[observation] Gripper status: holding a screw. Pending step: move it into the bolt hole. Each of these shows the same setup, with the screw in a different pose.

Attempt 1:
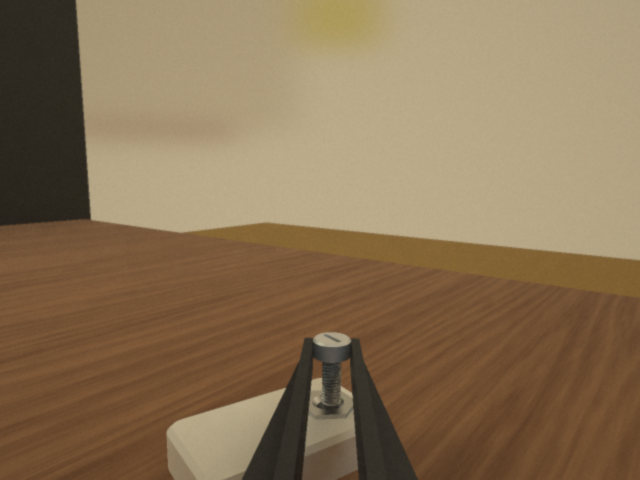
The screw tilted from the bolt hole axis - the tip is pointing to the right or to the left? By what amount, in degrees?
0°
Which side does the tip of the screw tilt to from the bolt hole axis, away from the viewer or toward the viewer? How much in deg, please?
0°
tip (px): [331, 401]
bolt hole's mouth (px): [328, 401]
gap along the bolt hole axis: 1 mm

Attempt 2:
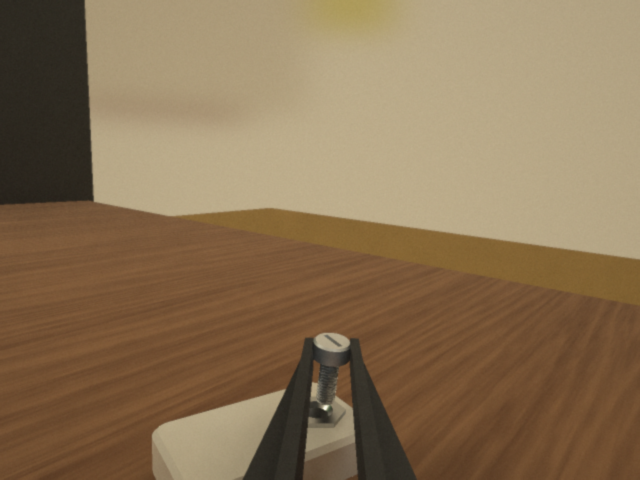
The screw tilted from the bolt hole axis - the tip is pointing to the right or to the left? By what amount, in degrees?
left, 4°
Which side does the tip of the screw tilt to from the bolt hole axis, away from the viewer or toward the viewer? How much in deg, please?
away, 4°
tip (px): [325, 400]
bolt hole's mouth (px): [316, 409]
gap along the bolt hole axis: 3 mm

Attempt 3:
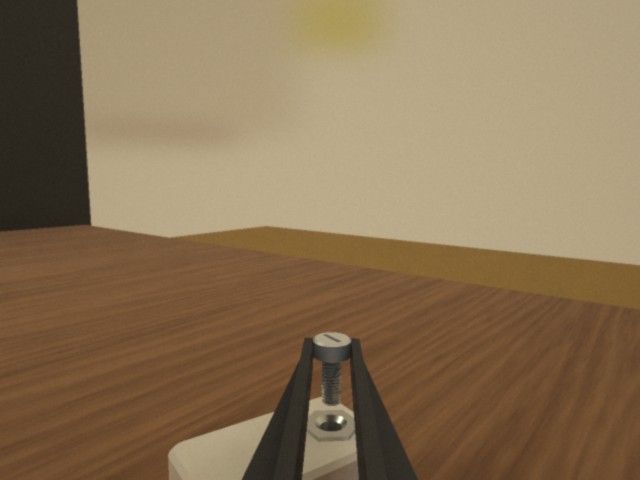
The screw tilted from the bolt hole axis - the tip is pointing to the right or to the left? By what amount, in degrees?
0°
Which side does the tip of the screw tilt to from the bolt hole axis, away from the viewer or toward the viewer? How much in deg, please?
0°
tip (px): [331, 401]
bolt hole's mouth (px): [330, 422]
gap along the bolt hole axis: 9 mm

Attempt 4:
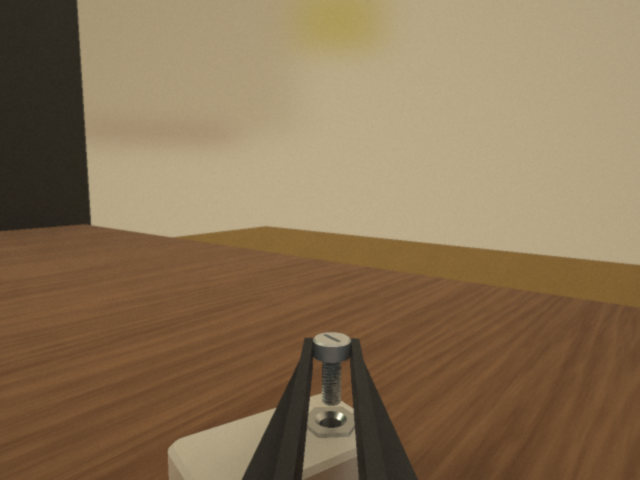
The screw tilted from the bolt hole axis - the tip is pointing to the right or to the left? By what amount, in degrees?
0°
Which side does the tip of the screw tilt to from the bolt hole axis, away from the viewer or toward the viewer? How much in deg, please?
0°
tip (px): [331, 401]
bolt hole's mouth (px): [330, 419]
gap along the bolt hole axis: 8 mm
